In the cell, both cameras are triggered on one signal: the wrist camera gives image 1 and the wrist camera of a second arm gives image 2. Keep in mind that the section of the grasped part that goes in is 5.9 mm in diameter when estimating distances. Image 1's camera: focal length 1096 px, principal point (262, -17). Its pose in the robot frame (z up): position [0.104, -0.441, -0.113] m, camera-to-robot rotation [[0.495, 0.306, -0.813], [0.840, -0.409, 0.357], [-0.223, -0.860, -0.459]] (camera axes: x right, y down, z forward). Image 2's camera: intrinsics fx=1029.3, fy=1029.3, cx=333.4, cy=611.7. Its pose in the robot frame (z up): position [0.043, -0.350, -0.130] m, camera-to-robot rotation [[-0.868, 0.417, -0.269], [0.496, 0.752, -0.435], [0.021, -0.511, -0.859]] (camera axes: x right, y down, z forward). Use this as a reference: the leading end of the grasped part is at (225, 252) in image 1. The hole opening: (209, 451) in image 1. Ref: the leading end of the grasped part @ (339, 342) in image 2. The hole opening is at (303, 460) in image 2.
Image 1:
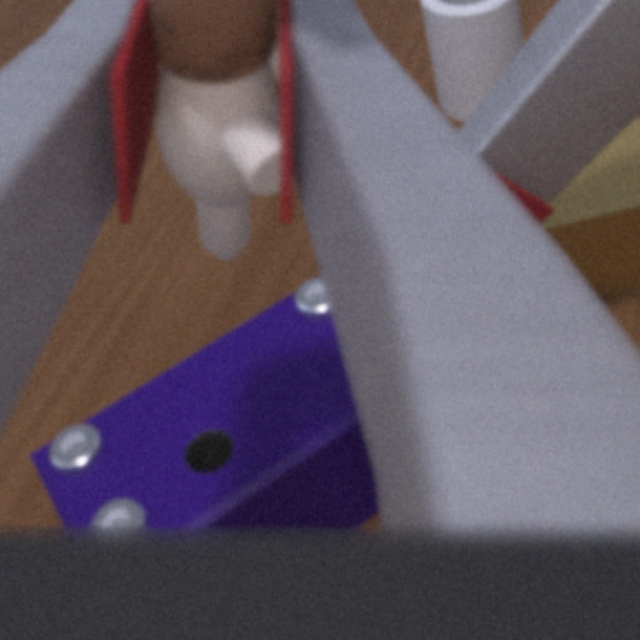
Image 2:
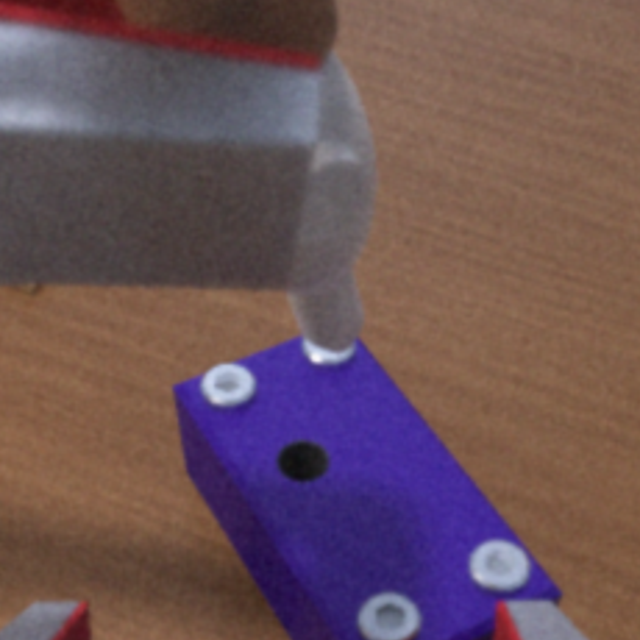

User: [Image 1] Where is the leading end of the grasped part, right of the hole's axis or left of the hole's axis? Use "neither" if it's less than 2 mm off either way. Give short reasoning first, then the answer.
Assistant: Bottom at (225, 252), hole at (209, 451)
Gap along the axis ≈ 28.7 mm
Pushed straight in, it lands at (277, 416)
Its miss has a component of 76.5 px right
Scale that way ≈ 7.81 px/mm
Offset = 76.5 / 7.81 = 9.8 mm
Answer: Right

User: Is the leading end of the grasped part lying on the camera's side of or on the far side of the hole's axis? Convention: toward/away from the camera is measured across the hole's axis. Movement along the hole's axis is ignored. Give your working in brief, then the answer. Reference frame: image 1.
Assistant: Image 1: bottom at (225, 252), hole at (209, 451)
Image 2: bottom at (339, 342), hole at (303, 460)
Let g be the gap along the axis, d the offset away from image 1's camera, and s the offset to the right in image 1
s ≈ 9.8 mm
In image 1 it looks 19.4 mm out along the axis: 0.66 g + 0.75 d - 0.04 s = 19.4
In image 2 it looks 3.4 mm across the axis (right is positive): 0.97 d + 0.25 s = 3.4
Solving: g = 28.9 mm, d = 1.0 mm
Answer: Far side

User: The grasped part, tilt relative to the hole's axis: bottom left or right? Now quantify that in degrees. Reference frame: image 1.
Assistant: 8 degrees left

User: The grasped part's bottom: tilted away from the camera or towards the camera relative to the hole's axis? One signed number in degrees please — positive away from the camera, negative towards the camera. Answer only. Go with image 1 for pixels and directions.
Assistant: +15

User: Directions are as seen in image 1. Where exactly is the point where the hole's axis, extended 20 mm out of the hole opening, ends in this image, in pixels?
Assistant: (168, 340)

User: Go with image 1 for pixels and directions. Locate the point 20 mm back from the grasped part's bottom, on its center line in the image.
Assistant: (219, 137)

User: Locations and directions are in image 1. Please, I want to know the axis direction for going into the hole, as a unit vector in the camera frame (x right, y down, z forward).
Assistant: [0.22, 0.86, 0.46]

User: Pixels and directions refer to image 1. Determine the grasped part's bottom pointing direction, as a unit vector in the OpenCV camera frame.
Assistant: [0.01, 0.77, 0.64]

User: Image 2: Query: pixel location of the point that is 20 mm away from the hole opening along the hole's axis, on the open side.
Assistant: (302, 339)

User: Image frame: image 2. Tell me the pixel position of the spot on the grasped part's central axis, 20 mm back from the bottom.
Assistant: (291, 194)

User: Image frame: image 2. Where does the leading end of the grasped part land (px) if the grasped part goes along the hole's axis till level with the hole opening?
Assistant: (333, 522)
